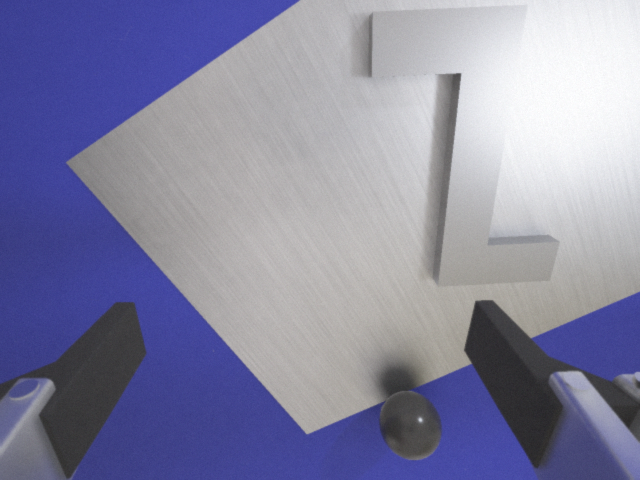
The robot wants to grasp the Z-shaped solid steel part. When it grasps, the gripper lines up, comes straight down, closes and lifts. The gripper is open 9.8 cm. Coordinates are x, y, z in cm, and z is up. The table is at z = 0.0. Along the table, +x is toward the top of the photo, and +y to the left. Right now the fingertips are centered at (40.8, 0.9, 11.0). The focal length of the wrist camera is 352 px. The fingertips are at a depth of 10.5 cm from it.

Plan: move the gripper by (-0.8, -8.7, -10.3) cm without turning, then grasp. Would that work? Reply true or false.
true

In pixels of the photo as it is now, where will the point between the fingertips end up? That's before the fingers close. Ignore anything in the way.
(456, 223)

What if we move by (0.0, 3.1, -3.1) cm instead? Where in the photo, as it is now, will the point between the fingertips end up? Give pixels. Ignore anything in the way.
(224, 277)

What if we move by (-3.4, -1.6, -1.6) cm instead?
(351, 372)
